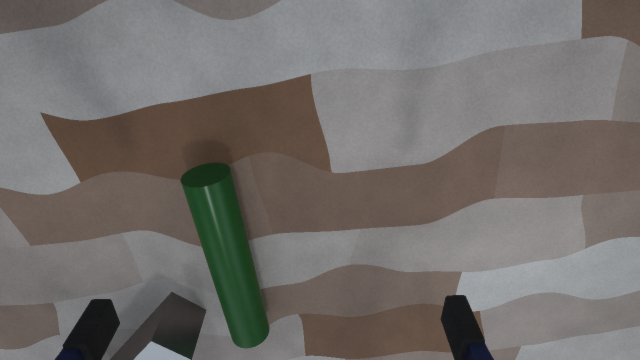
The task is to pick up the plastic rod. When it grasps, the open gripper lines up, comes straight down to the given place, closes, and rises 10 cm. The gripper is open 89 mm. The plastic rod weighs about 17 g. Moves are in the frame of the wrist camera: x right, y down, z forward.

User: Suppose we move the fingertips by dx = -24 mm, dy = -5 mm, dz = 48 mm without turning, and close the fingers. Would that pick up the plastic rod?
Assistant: Yes.
